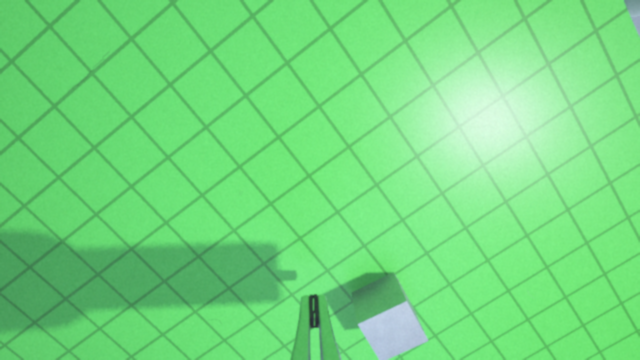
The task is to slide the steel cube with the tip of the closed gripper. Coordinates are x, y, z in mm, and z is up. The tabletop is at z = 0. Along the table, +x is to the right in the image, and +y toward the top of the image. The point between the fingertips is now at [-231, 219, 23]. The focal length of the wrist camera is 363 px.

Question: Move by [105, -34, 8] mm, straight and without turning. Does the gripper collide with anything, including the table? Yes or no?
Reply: Yes

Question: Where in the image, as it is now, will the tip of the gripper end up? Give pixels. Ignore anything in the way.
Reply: [512, 359]

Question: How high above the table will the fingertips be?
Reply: 31 mm

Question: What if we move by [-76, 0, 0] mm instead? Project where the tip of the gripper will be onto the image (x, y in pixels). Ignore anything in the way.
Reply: [163, 301]
